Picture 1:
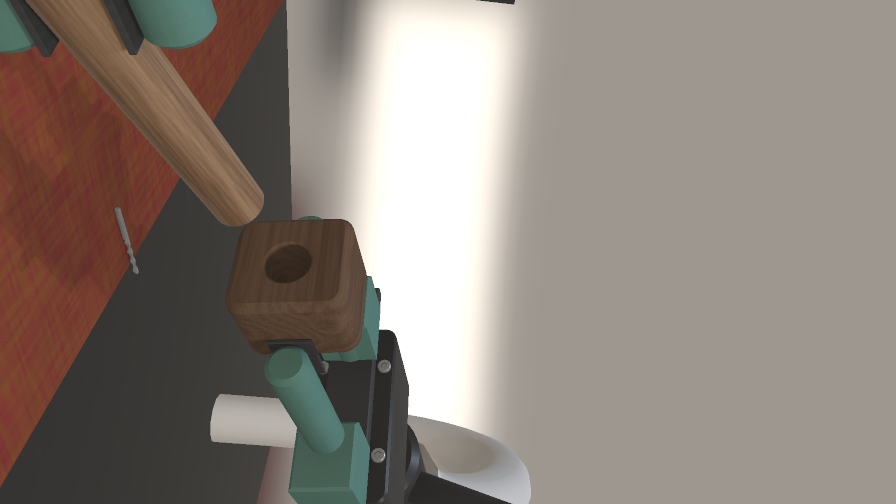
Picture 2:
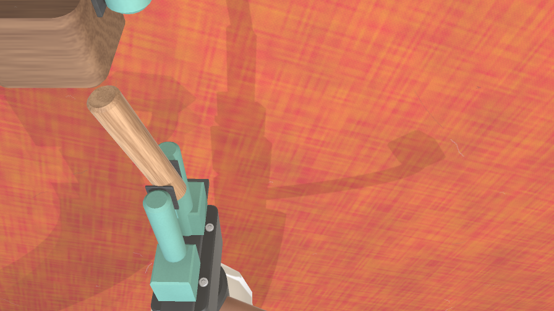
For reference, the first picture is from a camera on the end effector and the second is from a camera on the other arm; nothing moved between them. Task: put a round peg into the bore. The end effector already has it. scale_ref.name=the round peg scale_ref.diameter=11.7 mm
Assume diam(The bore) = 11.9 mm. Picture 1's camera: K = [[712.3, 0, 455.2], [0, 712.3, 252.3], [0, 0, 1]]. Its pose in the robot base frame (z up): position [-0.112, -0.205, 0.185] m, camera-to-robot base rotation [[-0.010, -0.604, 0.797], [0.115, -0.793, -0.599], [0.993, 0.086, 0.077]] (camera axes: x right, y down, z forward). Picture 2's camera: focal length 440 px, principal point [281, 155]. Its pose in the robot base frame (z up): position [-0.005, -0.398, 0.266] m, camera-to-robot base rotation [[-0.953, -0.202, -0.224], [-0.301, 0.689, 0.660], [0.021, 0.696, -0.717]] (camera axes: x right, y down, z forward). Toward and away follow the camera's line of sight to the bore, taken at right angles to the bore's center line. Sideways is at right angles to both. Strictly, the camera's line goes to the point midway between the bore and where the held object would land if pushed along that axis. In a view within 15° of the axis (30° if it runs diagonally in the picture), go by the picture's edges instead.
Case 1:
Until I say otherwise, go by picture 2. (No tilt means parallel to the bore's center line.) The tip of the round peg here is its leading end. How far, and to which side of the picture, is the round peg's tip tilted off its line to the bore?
9° to the left

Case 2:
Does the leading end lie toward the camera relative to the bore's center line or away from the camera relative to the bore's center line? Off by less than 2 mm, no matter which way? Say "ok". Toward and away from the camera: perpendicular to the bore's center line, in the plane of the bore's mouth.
away
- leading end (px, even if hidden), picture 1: [241, 206]
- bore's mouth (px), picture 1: [287, 261]
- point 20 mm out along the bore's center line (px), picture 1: [265, 212]
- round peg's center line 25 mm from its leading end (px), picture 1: [189, 141]
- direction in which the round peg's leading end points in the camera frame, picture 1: [0.14, 0.45, 0.88]
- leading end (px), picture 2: [101, 96]
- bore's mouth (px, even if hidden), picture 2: [70, 52]
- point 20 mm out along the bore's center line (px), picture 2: [94, 101]
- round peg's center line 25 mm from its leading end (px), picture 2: [134, 138]
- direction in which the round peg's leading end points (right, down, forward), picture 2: [-0.14, -0.51, -0.85]
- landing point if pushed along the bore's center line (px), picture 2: [75, 41]
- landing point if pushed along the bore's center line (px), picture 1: [268, 263]
